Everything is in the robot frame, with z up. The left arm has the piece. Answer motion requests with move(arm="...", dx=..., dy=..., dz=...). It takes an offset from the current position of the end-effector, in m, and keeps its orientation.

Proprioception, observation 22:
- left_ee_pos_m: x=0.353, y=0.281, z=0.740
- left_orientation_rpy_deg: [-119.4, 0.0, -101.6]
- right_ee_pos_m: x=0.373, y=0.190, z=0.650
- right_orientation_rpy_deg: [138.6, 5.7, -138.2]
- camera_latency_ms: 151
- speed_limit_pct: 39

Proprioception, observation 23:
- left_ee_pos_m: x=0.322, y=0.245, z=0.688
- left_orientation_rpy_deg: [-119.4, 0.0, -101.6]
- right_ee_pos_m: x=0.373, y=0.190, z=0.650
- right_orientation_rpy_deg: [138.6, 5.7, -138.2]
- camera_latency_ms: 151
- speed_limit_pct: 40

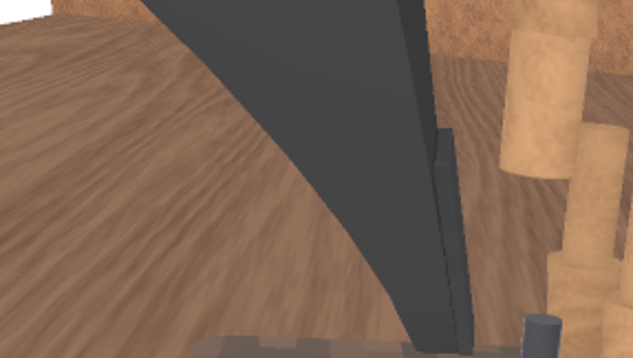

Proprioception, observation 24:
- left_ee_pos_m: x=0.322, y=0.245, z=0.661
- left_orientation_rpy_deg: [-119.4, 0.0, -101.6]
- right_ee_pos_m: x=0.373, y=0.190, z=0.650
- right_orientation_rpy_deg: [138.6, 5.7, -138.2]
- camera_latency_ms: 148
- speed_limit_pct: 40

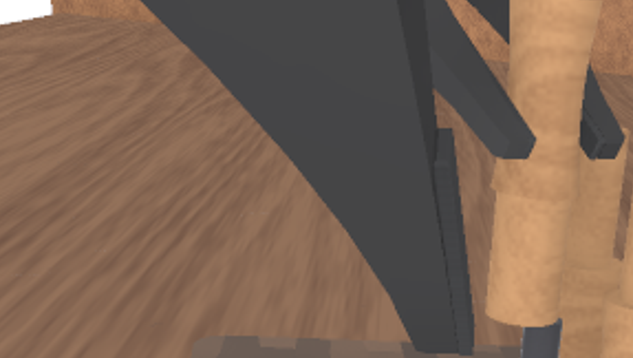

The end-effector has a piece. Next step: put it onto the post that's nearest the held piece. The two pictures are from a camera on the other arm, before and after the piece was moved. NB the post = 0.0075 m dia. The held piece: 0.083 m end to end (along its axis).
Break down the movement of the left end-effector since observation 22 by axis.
x=-0.031, y=-0.036, z=-0.079

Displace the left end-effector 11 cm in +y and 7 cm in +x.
move(arm="left", dx=0.070, dy=0.110, dz=0.000)
